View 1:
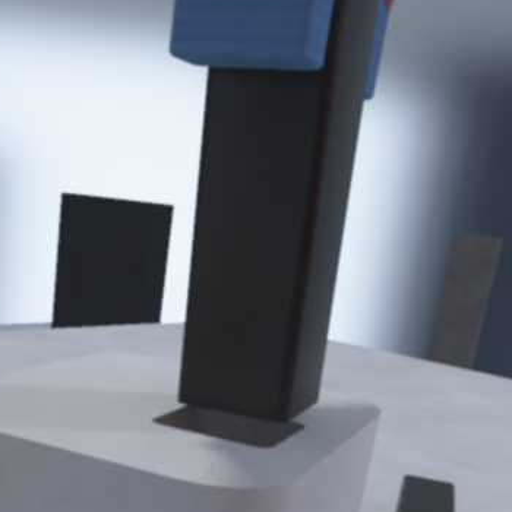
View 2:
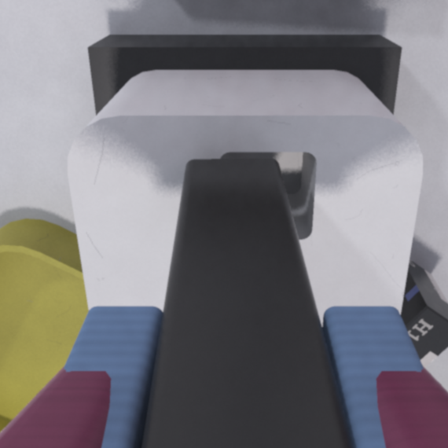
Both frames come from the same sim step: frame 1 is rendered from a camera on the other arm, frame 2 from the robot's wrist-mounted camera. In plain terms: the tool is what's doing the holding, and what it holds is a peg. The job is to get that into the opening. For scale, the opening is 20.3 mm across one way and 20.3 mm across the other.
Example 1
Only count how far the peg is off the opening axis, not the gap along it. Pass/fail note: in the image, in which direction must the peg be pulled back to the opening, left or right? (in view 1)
Left

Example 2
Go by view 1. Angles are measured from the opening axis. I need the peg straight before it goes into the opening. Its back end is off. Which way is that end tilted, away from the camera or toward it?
Toward the camera.

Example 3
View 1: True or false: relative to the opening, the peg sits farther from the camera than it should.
True

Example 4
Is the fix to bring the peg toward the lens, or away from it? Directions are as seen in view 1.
Toward the lens, 6.8 mm.

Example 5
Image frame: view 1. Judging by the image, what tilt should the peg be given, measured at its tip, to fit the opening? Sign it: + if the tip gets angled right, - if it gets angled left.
-2°

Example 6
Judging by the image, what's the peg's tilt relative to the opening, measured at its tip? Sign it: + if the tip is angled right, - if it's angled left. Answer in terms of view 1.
2°
